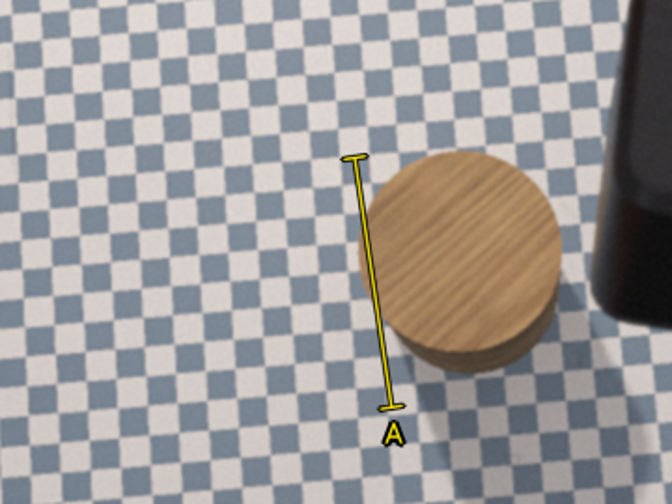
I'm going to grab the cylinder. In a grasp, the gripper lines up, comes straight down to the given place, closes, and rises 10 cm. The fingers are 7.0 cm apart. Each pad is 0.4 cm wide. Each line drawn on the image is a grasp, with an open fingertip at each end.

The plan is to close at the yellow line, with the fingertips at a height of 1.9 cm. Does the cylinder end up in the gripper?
No.
